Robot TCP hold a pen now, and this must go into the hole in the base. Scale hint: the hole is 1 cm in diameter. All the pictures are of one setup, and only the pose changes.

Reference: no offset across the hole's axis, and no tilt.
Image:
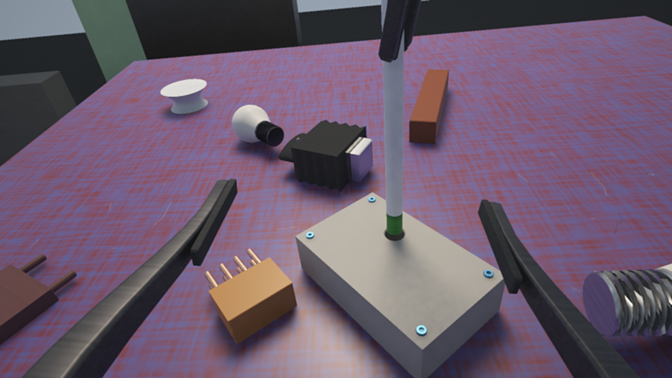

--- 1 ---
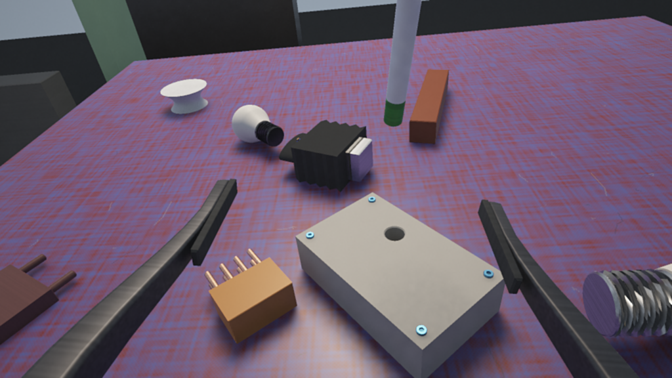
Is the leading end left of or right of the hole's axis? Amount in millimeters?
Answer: left, 0.4 mm
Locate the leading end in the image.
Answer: (392, 122)
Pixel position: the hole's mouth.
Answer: (394, 233)

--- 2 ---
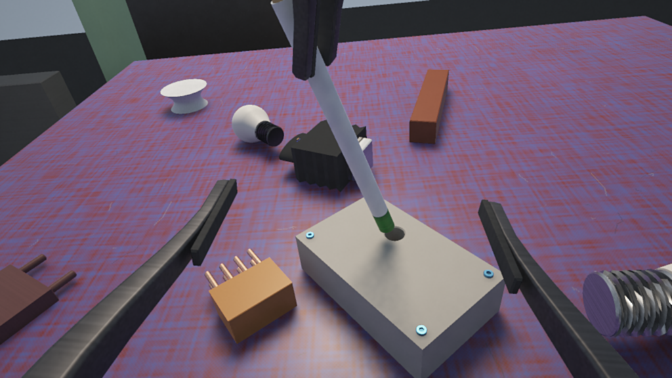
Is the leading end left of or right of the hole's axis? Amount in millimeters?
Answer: left, 3.5 mm
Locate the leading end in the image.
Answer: (387, 228)
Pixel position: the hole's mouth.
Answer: (394, 233)

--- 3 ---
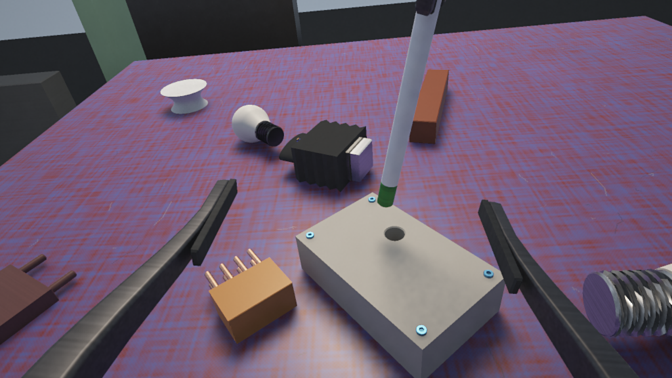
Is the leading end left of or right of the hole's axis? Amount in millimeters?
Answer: left, 4.6 mm
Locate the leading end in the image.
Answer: (384, 203)
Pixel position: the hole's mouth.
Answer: (394, 233)

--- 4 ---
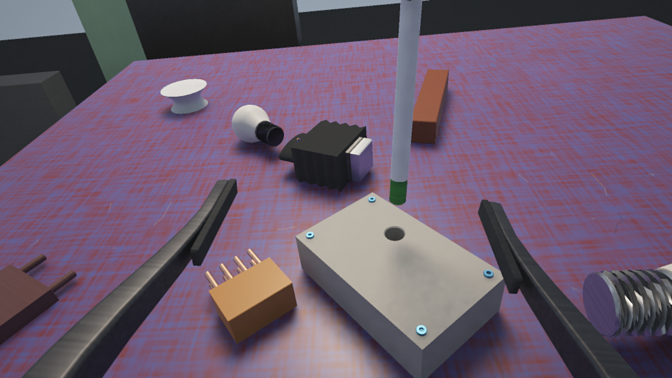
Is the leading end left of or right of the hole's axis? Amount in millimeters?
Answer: right, 1.4 mm
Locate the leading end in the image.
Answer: (397, 202)
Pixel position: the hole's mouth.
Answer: (394, 233)

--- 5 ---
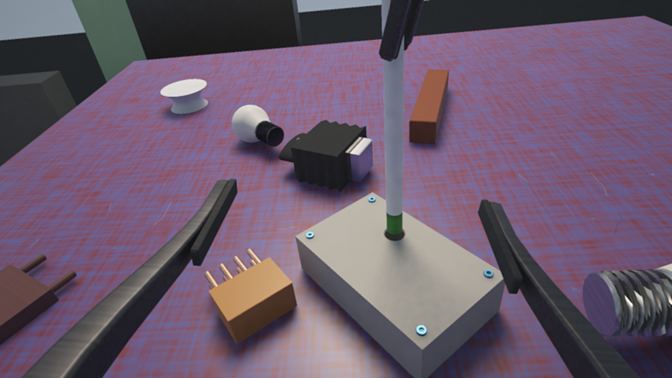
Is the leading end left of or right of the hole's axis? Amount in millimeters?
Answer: 0.0 mm
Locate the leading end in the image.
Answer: (394, 230)
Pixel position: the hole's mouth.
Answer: (394, 233)

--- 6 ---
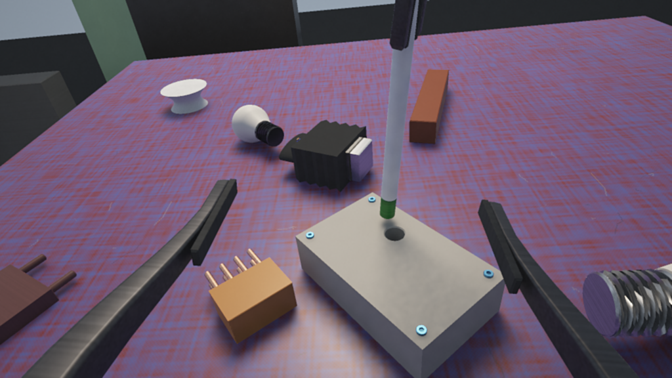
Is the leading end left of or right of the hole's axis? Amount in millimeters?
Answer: left, 3.7 mm
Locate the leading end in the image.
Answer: (387, 215)
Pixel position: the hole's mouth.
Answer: (394, 233)

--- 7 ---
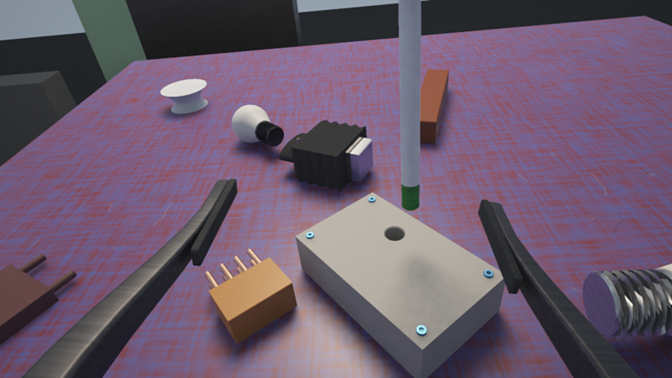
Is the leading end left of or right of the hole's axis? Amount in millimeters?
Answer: right, 7.3 mm
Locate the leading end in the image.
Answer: (410, 207)
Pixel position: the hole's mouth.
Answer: (394, 233)
